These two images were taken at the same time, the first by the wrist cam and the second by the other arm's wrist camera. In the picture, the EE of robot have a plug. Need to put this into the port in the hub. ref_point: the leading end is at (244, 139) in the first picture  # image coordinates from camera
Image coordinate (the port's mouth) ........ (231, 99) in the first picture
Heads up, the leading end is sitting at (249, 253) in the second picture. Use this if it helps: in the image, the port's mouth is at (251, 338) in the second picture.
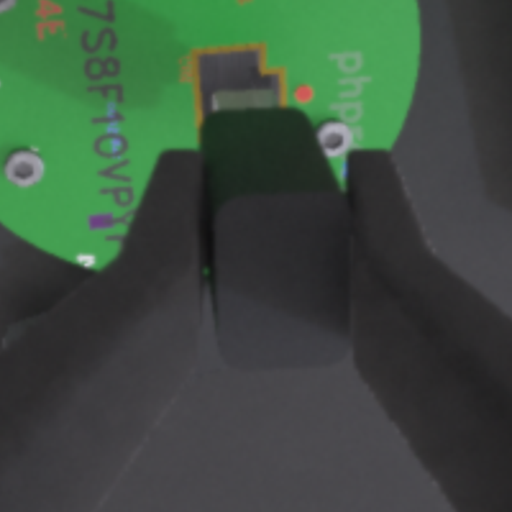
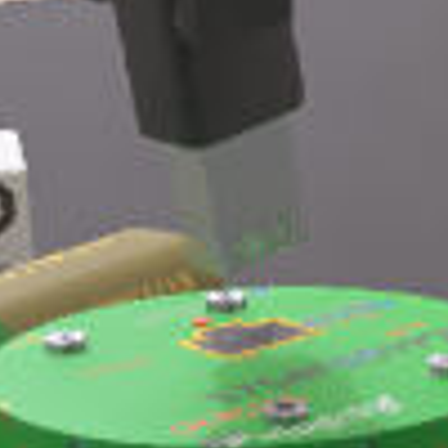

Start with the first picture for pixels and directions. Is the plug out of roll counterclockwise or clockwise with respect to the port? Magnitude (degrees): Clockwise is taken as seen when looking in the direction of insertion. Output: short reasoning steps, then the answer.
Across its leading end, its midline runs from (205, 141) to (283, 137)
Matched to the port, that would run from (205, 143) to (283, 136)
So it's rolled about 2° clockwise
So: clockwise, 2°
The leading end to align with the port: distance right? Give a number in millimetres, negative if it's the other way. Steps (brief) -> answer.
Leading end at (244, 139), port at (231, 99)
Gap along the axis ≈ 9.1 mm
Pushed straight in, it lands at (236, 104)
Its miss has a component of 3.8 px right
Scale that way ≈ 8.46 px/mm
Offset = 3.8 / 8.46 = 0.4 mm
So: -0.4
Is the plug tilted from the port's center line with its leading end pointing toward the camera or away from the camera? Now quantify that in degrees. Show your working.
Leading end at (244, 139)
30 mm back along its center line: (270, 233)
If it were straight, that would be at (277, 284)
The difference has a component of 48.7 px toward the camera
At about 9.02 px/mm, that's 48.7 / 9.02 = 5.4 mm
Its tail end leans asin(5.4 / 30) = 10° that way, so its leading end points away from the camera
So: away, 10°
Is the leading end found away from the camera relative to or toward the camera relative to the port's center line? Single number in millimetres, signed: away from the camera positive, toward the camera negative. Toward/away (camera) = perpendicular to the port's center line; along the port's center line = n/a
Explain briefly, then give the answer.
The first picture: leading end at (244, 139), port at (231, 99)
The second picture: leading end at (249, 253), port at (251, 338)
Let g be the gap along the axis, d the offset away from the first picture's camera, and s the offset to the right in the first picture
s ≈ 0.5 mm
In the first picture it looks 4.7 mm out along the axis: 0.44 g + 0.9 d = 4.7
In the second picture it looks 9.0 mm out along the axis: 0.96 g + 0.2 d + 0.19 s = 9.0
Solving: g = 9.1 mm, d = 0.8 mm
So: 0.8
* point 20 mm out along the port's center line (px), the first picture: (249, 180)
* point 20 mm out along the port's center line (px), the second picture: (241, 153)
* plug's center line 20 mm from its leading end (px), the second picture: (214, 73)
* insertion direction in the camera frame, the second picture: [0.04, 0.90, 0.43]
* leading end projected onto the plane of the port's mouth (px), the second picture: (253, 336)
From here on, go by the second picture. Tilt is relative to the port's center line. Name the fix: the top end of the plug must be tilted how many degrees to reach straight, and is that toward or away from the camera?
7 degrees away from the camera
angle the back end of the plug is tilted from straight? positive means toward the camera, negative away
+7°
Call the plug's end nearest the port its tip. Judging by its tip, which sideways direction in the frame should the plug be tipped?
Left
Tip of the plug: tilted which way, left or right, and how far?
8° to the right
